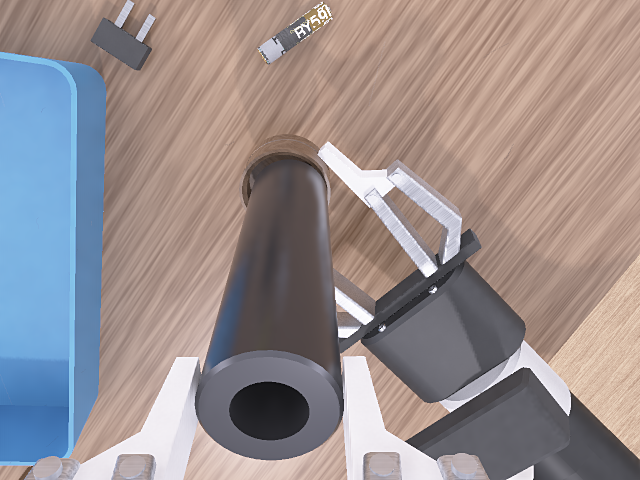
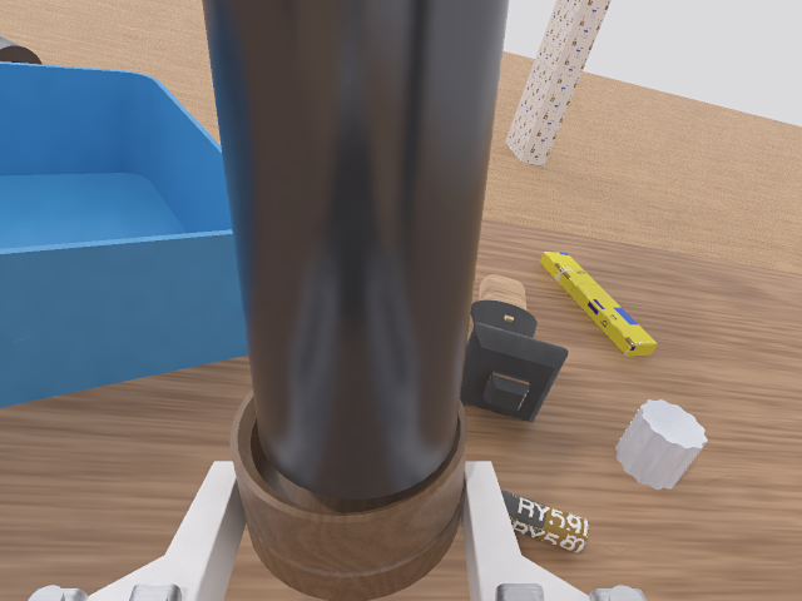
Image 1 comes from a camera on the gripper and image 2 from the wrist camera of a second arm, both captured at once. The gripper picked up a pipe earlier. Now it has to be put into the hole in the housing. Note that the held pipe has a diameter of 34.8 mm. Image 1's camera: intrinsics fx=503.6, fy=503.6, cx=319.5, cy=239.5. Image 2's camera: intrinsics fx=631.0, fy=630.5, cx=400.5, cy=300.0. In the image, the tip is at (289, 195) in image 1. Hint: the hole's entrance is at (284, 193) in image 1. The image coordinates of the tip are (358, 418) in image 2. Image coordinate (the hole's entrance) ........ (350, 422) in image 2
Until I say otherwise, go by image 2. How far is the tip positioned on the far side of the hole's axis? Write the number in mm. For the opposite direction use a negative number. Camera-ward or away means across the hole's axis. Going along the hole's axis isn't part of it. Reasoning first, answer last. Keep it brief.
Image 2: tip at (358, 418), hole at (350, 422)
Image 1: tip at (289, 195), hole at (284, 193)
Let g be the gap along the axis, d the offset away from image 2's camera, and s the offset to the right in image 2
s ≈ 1.5 mm
In image 2 it looks 0.5 mm out along the axis: 0.7 g + 0.71 d - 0.01 s = 0.5
In image 1 it looks 2.4 mm across the axis (right is positive): -0.88 d + 0.47 s = 2.4
Solving: g = 2.7 mm, d = -1.9 mm
Answer: -1.9
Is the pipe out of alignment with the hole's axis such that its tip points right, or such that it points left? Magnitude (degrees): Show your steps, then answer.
Tip at (358, 418)
50 mm back along its center line: (357, 149)
If it were straight, that would be at (343, 148)
The difference has a component of 14.1 px right
At about 7.57 px/mm, that's 14.1 / 7.57 = 1.9 mm
Its tail end leans asin(1.9 / 50) = 2° that way, so its tip points left
Answer: left, 2 degrees
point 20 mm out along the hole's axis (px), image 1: (281, 211)
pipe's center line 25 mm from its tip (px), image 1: (287, 218)
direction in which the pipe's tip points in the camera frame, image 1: [-0.02, -0.46, 0.89]
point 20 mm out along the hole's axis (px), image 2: (344, 335)
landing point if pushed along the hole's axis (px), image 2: (358, 428)
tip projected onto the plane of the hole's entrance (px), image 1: (290, 193)
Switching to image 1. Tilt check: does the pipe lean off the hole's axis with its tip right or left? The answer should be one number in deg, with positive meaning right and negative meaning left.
-1
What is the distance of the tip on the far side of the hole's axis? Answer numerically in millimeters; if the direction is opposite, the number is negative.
-0.4
